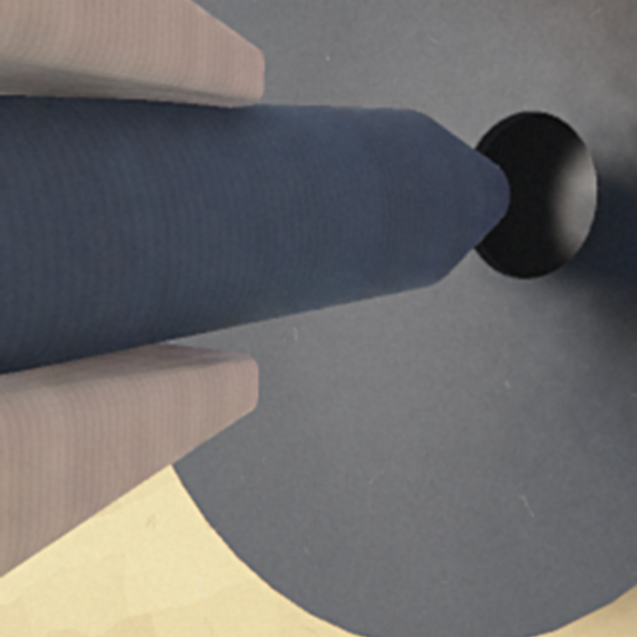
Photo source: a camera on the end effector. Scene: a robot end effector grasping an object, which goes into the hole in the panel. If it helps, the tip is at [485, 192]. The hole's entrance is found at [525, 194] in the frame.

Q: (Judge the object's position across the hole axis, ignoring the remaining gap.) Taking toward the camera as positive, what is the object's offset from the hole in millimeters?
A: -3.7 mm
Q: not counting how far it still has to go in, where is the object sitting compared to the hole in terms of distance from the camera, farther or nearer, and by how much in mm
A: farther, 3.7 mm
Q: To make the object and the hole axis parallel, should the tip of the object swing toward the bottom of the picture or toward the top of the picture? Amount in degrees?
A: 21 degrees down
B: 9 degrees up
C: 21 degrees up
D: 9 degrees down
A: D
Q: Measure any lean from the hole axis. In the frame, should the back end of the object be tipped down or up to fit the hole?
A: up
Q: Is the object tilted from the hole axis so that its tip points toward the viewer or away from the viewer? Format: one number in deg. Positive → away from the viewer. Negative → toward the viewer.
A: -3
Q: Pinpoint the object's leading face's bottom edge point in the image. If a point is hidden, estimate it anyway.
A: [485, 224]
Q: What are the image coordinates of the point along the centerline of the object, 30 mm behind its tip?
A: [173, 219]
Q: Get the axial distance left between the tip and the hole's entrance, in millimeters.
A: 1.7 mm
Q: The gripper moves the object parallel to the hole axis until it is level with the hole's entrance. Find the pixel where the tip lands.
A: [496, 194]
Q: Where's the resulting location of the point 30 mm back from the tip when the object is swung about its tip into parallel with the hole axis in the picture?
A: [188, 155]
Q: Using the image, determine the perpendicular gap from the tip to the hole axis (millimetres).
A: 3.8 mm
